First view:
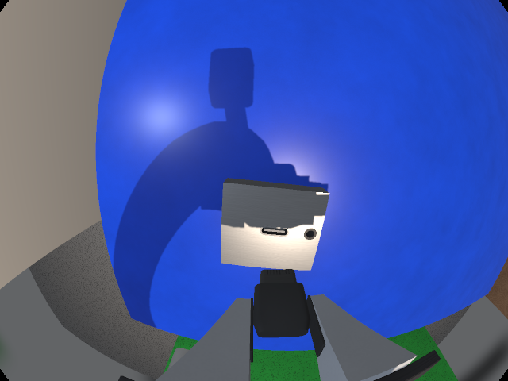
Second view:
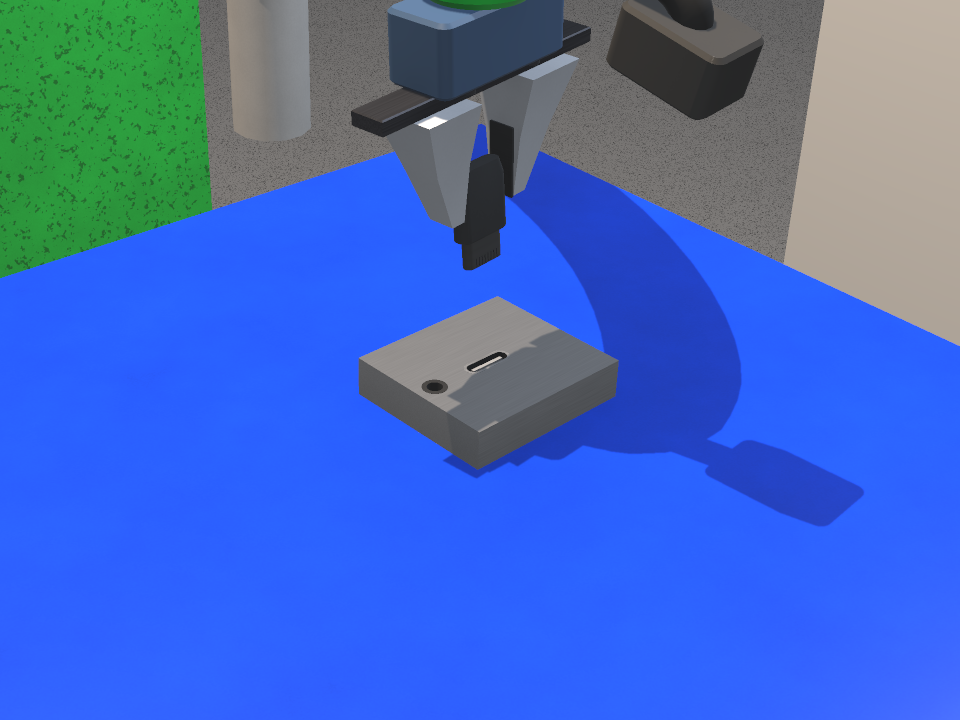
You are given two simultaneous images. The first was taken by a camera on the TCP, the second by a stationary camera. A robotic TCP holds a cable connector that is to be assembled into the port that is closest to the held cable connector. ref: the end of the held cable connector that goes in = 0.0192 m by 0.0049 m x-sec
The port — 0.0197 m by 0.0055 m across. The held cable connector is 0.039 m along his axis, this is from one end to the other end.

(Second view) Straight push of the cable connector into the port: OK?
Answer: No. Swing the cable connector's rear end 5° to the right and 3° toward the viewer, pivoting on its tip. Roll it 5° clockwise, as seen from its rear end. Shift the cable connector 3.4 mm to the right and 3.1 mm toward the viewer. Then slide it straight in.
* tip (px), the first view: (277, 272)
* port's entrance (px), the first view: (274, 231)
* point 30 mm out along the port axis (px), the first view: (277, 253)
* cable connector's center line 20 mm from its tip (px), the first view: (280, 300)
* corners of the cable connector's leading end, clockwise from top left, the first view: (260, 269), (294, 268), (293, 274), (260, 275)
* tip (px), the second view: (481, 261)
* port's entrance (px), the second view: (486, 361)
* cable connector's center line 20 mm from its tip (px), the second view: (479, 212)
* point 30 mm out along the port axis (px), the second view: (489, 294)
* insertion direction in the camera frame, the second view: [-0.03, 0.85, 0.52]
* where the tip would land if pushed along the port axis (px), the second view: (478, 357)
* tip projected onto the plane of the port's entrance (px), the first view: (274, 236)

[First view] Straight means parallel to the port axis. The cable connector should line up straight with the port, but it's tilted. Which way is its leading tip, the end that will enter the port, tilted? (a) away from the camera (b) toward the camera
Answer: b

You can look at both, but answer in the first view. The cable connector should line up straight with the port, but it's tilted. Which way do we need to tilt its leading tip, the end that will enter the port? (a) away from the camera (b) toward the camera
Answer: a
